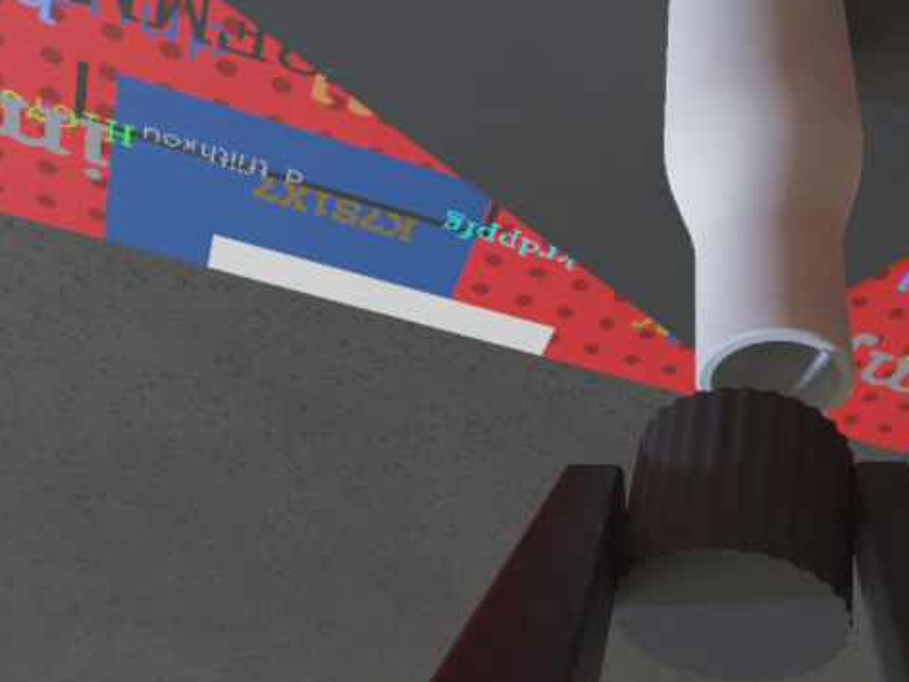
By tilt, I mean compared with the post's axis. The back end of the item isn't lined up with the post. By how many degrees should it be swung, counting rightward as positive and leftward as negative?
+6°
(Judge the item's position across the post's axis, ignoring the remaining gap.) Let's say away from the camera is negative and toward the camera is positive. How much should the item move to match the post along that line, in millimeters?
+4 mm
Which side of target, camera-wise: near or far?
Far.
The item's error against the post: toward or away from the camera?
Away
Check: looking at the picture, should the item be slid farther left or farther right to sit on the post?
Farther right
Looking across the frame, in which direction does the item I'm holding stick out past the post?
To the left.
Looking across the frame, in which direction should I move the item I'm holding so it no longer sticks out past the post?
To the right.
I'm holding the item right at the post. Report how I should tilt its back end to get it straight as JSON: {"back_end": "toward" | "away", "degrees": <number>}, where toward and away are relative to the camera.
{"back_end": "away", "degrees": 5}
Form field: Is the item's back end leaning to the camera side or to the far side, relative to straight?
The back end leans 5° to the camera side.
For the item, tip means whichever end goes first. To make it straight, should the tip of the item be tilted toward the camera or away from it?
The tip should be tilted 5° toward the camera.
